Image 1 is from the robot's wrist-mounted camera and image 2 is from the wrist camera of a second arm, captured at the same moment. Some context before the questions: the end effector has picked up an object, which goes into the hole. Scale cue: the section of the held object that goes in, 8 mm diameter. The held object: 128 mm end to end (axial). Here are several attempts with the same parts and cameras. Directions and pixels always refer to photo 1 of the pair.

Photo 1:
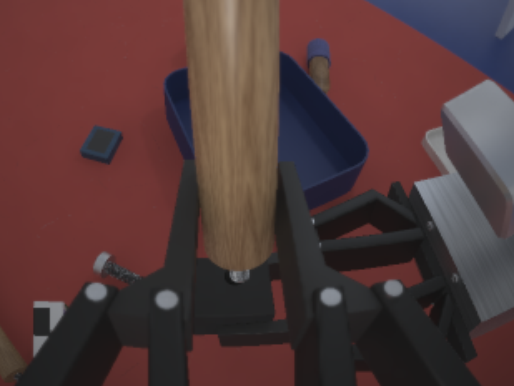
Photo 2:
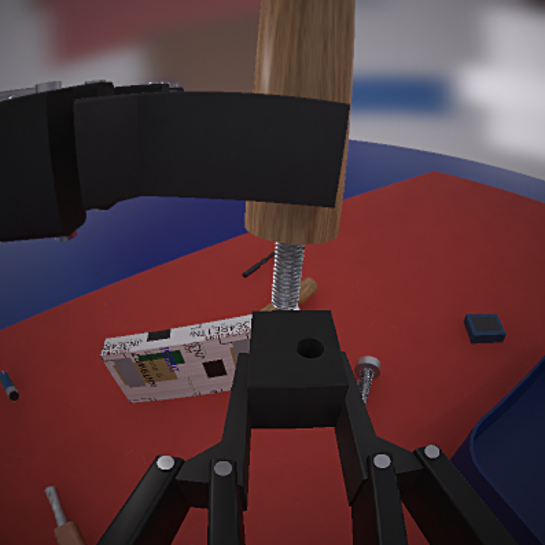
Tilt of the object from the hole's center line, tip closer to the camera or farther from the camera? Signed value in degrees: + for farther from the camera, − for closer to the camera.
-2

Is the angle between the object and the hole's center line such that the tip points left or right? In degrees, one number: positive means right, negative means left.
5

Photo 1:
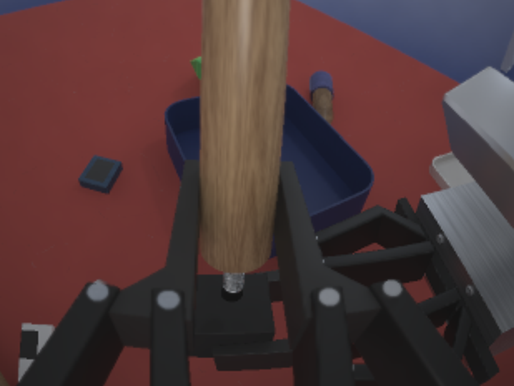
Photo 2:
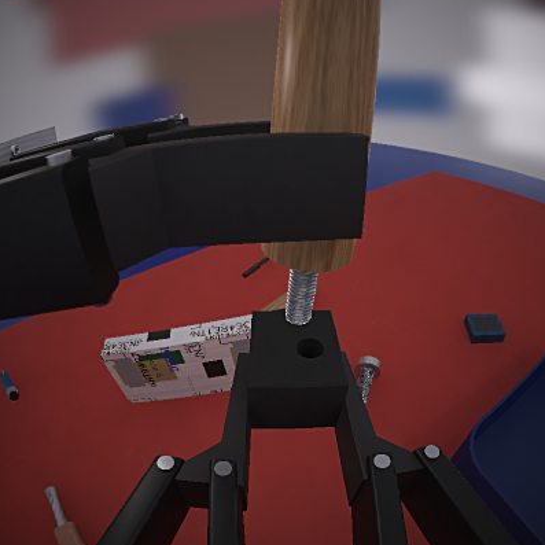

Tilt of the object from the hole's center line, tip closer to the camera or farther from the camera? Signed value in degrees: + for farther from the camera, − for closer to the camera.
-3

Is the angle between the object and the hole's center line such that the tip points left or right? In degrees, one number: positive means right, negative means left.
1

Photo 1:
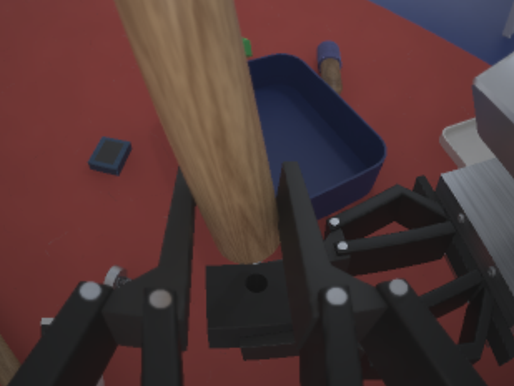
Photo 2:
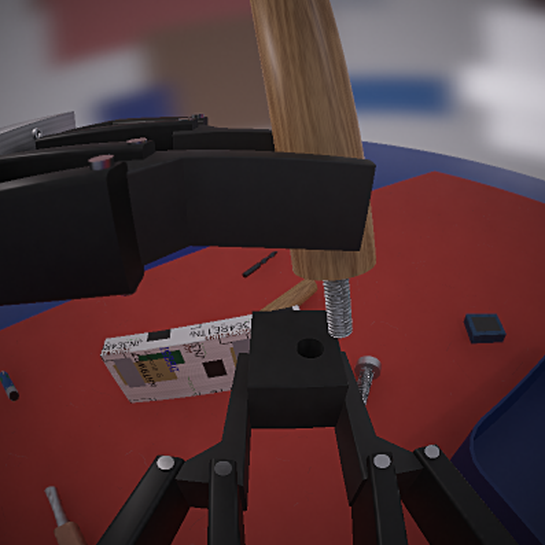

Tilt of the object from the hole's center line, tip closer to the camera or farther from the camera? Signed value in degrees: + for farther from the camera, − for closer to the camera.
12

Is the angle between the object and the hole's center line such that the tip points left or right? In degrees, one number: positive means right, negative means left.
9

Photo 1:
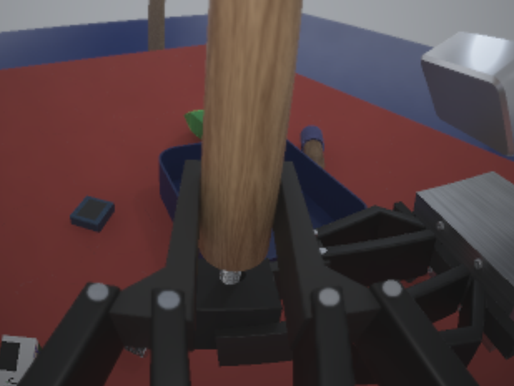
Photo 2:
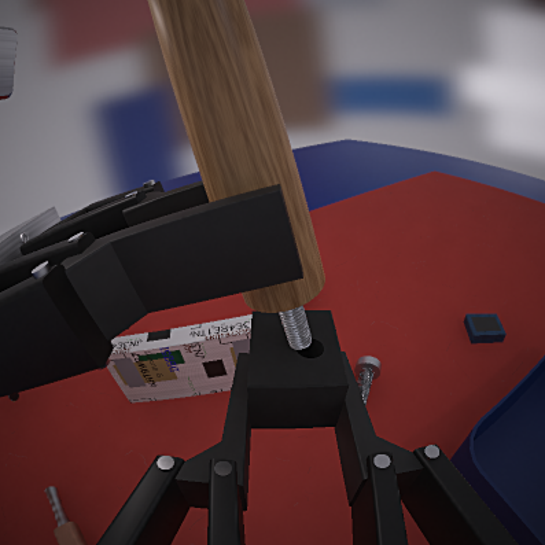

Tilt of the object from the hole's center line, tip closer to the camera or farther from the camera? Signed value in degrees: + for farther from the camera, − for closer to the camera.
16

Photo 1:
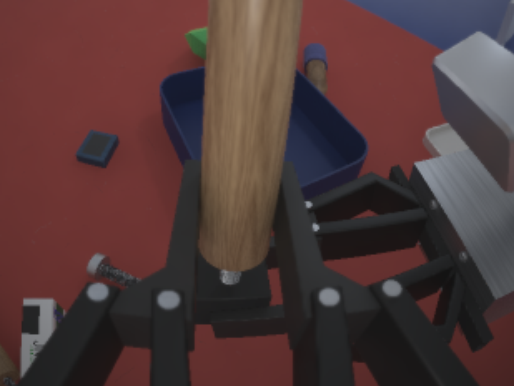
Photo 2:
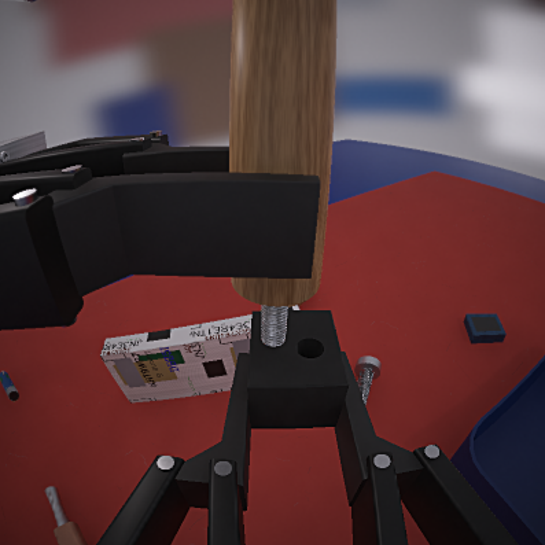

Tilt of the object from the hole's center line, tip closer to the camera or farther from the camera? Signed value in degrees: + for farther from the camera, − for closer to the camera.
-1

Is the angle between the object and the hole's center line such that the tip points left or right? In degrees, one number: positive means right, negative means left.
-1
